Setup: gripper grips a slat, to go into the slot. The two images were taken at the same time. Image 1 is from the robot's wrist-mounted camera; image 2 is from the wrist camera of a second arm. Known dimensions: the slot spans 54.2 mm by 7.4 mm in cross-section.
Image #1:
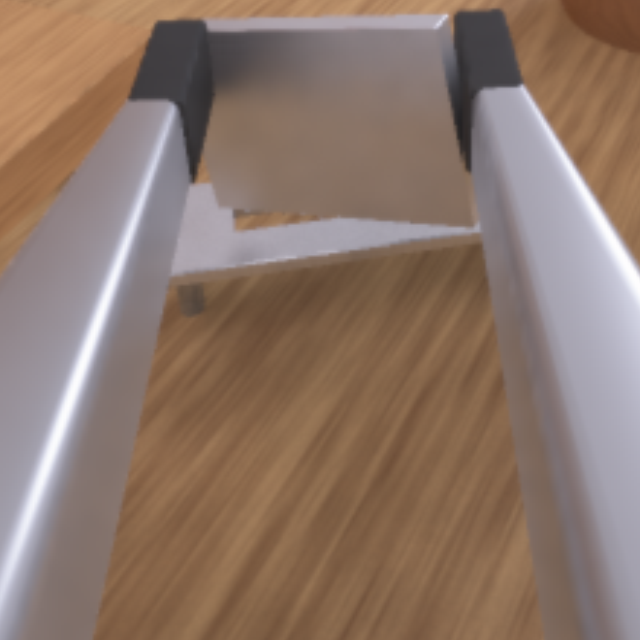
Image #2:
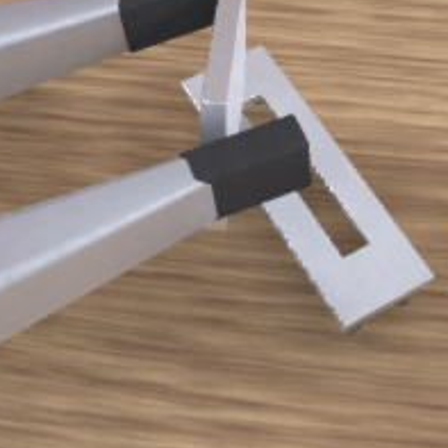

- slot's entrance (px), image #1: (367, 200)
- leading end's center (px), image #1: (345, 209)
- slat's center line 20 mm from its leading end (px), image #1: (321, 112)
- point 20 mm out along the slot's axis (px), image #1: (364, 121)
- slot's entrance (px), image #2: (299, 170)
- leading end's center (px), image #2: (225, 151)
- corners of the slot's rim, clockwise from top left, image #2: (236, 104), (260, 92), (369, 243), (343, 257)
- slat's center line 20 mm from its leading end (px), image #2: (225, 87)
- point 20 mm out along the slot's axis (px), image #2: (296, 123)
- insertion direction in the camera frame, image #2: [0.09, 0.62, 0.78]
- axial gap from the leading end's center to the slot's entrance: 13 mm
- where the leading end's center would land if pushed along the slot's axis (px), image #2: (230, 182)
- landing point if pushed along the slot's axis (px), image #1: (348, 263)
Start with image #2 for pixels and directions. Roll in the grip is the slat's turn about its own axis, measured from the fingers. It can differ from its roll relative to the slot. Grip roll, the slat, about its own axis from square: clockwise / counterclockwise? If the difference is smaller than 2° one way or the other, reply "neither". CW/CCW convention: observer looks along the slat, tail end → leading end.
clockwise
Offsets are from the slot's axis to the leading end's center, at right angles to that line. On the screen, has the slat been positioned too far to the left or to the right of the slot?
It has been positioned too far to the left.
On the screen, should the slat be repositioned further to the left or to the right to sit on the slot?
It should be repositioned further to the right.
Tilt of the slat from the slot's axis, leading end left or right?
left
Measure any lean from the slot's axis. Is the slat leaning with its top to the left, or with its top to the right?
Top to the right
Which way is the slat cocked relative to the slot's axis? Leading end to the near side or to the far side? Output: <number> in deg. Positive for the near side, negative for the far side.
+12
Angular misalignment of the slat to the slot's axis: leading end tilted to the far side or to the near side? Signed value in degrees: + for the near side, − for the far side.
+12
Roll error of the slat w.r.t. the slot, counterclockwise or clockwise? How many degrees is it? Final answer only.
32° clockwise
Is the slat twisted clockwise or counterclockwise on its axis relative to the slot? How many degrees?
32° clockwise
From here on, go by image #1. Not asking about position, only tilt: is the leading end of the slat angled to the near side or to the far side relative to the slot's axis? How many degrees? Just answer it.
10° to the near side
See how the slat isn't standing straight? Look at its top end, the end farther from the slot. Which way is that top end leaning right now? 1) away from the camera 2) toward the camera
1
